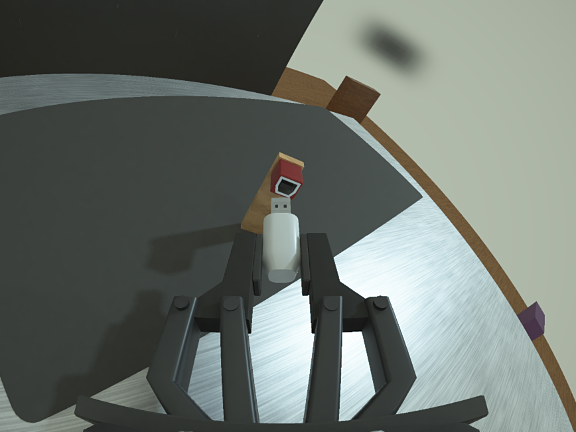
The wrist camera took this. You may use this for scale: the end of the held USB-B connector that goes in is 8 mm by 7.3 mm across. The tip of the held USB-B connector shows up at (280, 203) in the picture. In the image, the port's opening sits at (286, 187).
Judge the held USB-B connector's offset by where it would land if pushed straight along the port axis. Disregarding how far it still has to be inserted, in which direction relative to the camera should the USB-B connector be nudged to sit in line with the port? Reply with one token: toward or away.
away
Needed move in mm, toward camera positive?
-2.3 mm
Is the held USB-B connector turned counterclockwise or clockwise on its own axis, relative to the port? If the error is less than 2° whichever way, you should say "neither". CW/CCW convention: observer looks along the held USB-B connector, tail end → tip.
Counterclockwise
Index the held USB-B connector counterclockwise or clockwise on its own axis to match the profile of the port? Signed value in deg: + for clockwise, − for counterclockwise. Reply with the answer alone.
25.7
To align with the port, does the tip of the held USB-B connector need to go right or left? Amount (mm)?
Right, 2.8 mm
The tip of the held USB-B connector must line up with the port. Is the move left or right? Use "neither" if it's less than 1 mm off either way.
Right
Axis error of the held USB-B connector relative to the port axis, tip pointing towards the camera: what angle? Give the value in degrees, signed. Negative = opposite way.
3.5
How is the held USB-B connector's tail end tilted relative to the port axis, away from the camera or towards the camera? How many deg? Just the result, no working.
Away, 3.5°
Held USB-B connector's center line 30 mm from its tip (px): (281, 259)
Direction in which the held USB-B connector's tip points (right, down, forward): [-0.01, -0.76, 0.65]
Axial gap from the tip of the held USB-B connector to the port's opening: 14.8 mm
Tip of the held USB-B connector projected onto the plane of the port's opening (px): (280, 183)
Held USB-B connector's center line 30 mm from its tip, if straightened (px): (280, 256)
